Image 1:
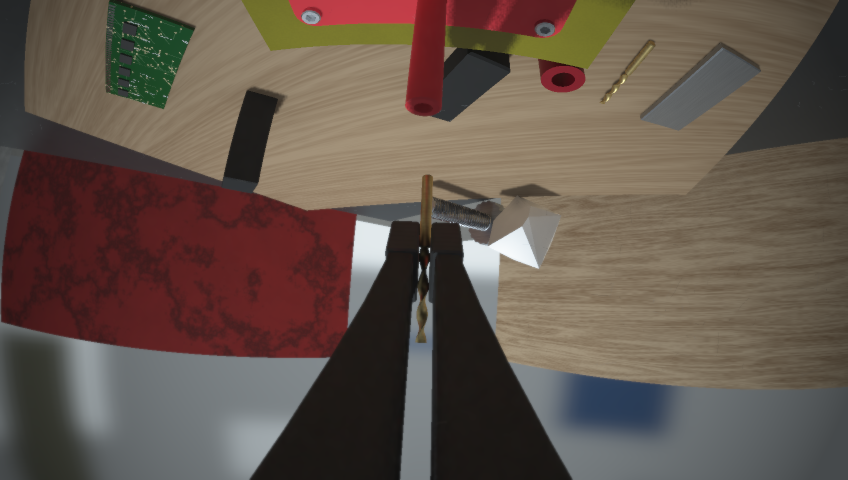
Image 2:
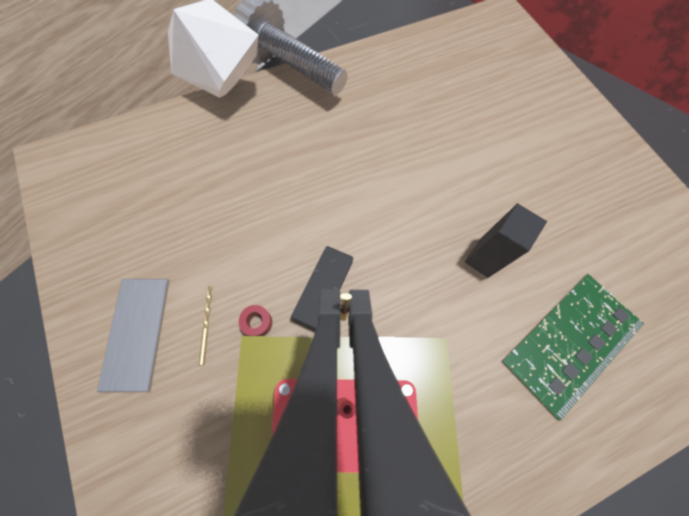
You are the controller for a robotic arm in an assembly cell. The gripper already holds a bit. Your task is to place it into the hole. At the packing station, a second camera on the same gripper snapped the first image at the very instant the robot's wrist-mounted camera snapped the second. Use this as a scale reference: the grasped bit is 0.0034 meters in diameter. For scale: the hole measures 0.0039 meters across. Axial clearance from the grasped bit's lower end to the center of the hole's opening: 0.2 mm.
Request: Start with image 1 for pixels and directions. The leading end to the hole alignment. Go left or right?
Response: Left
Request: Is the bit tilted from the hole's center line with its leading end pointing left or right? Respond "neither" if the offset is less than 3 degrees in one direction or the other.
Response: neither
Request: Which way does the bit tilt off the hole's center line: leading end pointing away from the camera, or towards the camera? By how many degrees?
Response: Away, 2 degrees
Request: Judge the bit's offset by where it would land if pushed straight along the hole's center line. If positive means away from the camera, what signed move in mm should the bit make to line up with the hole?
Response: -40.3 mm
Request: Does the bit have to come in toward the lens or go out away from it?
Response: in
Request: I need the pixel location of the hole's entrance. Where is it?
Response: (423,108)
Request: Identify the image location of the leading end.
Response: (427,176)
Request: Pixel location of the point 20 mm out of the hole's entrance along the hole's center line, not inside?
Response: (416,201)
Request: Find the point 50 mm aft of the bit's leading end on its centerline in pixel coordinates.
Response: (421,338)
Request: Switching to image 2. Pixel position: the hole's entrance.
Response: (347,409)
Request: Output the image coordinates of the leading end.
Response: (343,317)
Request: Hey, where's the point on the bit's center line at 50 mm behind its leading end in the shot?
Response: (345,297)
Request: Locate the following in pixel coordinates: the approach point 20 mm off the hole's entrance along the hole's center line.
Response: (349,413)
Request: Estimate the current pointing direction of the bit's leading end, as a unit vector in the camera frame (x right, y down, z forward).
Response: [0.00, 0.30, 0.95]
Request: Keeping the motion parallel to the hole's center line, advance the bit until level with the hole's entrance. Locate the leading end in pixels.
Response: (343,317)
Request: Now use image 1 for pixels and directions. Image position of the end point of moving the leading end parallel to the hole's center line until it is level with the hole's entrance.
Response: (427,175)
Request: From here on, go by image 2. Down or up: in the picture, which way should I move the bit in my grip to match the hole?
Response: down
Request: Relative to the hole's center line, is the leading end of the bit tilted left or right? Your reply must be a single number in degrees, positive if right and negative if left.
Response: 1
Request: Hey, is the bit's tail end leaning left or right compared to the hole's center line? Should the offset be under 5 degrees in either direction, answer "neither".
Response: neither
